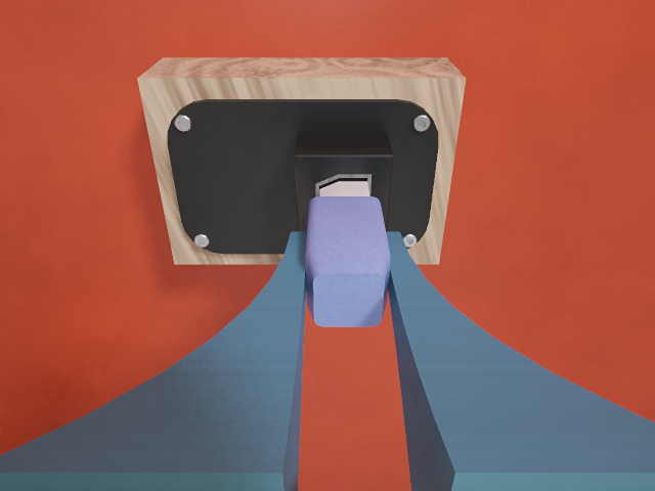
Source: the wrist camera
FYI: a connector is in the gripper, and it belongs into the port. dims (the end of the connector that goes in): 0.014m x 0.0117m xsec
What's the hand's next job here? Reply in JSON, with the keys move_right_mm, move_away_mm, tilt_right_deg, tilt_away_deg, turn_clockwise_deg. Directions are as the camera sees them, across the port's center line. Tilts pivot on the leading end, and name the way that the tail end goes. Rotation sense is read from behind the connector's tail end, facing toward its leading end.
{"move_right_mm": 0.0, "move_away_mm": 0.1, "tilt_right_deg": 0, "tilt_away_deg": 0, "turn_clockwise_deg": 0}
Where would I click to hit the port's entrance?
[343, 203]
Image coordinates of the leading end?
[343, 206]
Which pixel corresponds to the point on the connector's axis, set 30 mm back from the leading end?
[347, 276]
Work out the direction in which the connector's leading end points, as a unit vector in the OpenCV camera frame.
[0.00, -0.54, 0.84]
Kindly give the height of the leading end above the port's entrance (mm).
1 mm
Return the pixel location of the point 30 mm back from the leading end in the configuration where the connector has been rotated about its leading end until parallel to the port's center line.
[347, 275]
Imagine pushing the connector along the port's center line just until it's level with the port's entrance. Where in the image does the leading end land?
[342, 203]
